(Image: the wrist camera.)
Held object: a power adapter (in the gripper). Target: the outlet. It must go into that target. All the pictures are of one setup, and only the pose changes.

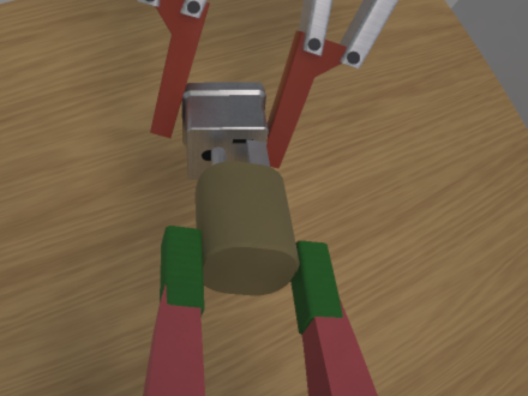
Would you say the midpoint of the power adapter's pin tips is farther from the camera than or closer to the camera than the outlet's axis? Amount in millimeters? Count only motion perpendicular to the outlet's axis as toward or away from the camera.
3 mm closer

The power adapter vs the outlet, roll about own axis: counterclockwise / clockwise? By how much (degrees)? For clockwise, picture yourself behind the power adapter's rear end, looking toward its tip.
12 degrees clockwise

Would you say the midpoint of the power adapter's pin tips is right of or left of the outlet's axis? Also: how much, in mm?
3 mm right

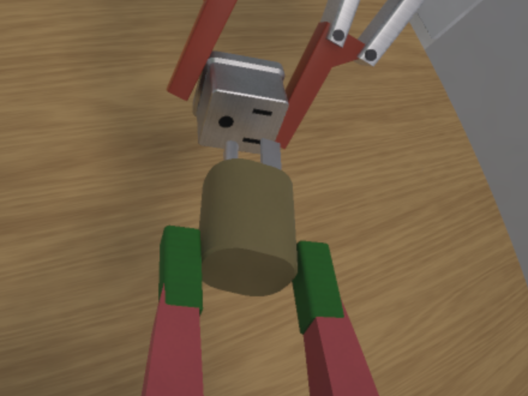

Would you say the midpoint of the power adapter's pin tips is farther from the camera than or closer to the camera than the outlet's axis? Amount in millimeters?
2 mm farther

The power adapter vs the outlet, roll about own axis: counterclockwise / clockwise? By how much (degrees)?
7 degrees clockwise

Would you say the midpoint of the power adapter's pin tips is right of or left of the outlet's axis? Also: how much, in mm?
0 mm

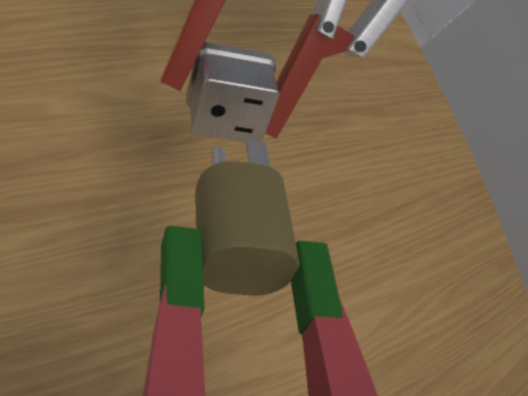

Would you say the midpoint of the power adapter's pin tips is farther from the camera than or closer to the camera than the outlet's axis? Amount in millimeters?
4 mm farther

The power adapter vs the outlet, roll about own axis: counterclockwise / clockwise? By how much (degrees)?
0 degrees

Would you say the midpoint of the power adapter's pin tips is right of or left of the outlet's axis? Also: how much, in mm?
1 mm left

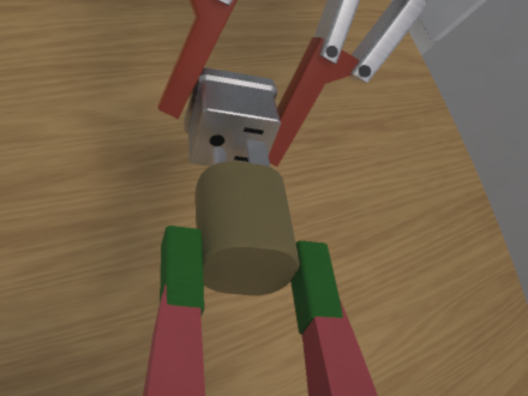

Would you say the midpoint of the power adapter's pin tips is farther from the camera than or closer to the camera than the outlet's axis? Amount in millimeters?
0 mm

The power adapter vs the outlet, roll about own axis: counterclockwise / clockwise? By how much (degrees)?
0 degrees

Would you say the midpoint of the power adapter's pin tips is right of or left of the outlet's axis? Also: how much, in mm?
0 mm

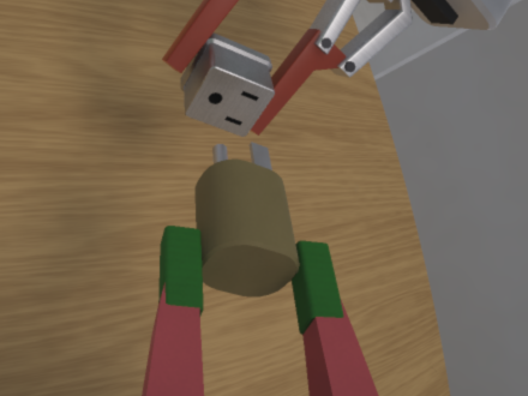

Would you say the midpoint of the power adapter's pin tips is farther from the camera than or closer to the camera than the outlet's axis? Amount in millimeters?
0 mm

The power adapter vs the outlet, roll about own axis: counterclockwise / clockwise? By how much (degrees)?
0 degrees

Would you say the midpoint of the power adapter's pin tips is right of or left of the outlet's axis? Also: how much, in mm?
0 mm

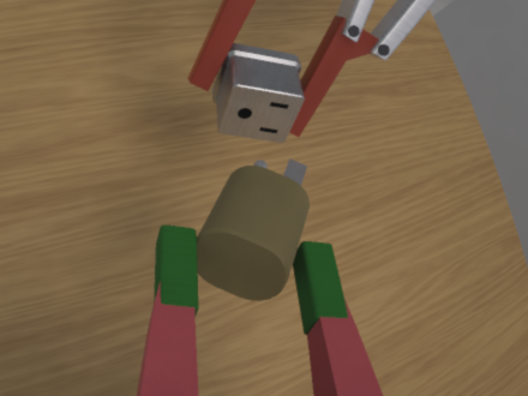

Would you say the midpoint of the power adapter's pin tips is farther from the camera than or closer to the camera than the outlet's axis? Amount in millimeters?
4 mm farther

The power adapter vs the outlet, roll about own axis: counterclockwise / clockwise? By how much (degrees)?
0 degrees

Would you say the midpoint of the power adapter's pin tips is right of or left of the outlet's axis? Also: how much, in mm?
3 mm right

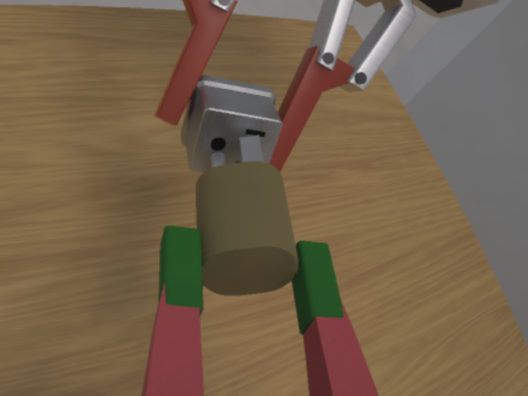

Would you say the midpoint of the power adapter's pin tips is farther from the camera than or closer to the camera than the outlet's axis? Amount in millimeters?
2 mm farther

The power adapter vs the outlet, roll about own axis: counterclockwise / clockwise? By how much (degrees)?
22 degrees counterclockwise

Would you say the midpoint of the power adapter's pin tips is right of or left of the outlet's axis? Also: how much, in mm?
1 mm left
